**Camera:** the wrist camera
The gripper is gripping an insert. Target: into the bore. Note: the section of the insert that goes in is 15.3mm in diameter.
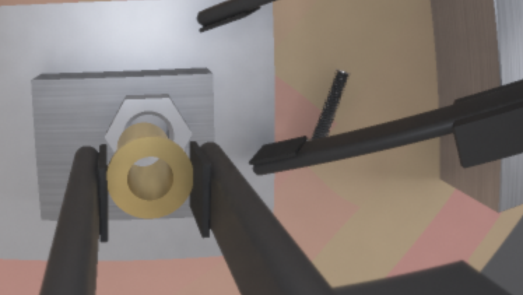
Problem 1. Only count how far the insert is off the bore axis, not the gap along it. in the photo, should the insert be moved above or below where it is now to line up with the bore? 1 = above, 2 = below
2
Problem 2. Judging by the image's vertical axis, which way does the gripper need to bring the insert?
Down
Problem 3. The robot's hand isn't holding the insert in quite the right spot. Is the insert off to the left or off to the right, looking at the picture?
It's off to the left.
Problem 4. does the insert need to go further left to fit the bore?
no
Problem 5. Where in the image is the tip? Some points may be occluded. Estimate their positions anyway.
[143, 148]
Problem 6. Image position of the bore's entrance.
[148, 136]
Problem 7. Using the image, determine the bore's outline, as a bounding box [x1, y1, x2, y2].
[127, 115, 169, 156]
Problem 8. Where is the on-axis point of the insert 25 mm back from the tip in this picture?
[149, 174]
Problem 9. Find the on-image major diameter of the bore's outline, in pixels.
42 px
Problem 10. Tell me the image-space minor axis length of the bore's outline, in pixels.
40 px
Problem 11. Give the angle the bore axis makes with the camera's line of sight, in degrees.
13.5°
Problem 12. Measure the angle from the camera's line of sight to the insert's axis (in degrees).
15.2°
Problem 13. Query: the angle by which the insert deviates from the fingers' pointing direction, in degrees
0.0°
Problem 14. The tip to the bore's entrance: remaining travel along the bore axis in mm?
Unclear from nearly end-on: roughly 39 to 60 mm. A look from the side would settle it.
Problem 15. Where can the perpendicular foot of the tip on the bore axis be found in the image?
[149, 169]
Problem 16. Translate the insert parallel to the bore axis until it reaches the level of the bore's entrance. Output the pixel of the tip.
[143, 118]
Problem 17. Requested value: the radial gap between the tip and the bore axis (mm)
7 mm
